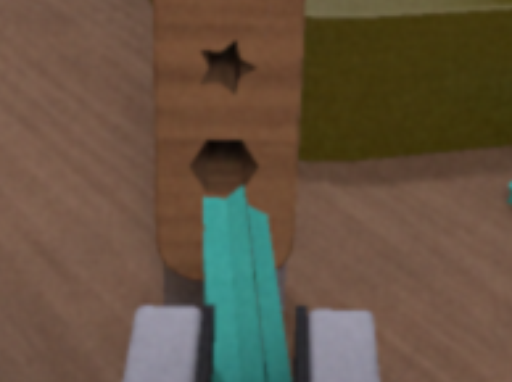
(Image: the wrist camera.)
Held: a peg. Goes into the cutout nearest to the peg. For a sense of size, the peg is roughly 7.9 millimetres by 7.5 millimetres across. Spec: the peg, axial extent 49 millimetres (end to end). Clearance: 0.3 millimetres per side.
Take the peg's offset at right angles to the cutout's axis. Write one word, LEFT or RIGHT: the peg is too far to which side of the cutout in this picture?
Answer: RIGHT
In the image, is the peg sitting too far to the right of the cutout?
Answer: Yes
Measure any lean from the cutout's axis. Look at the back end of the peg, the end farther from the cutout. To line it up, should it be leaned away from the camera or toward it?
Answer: Away
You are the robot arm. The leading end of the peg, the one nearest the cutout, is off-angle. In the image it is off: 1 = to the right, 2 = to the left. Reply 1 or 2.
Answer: 2
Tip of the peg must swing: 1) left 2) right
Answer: 2
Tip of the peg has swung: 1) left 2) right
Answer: 1
